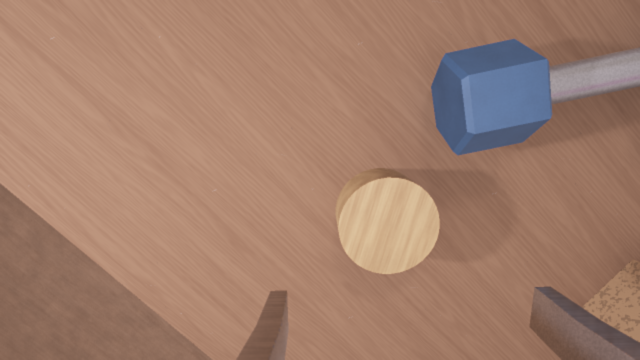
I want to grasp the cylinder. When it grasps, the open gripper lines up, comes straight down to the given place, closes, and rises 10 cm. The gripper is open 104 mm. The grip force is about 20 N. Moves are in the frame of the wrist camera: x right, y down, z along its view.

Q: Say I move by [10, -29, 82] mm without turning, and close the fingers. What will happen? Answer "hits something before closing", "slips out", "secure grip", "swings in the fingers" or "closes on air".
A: secure grip

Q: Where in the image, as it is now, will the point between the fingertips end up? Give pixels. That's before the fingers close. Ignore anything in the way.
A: [391, 219]

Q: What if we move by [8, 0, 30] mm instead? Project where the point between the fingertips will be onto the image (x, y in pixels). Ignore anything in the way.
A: [410, 287]

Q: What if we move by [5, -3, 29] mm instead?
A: [404, 281]

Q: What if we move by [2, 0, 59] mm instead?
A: [386, 271]

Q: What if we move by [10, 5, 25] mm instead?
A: [417, 300]

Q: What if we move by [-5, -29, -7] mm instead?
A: [403, 244]

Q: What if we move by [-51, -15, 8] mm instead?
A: [291, 268]

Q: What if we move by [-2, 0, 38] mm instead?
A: [387, 282]
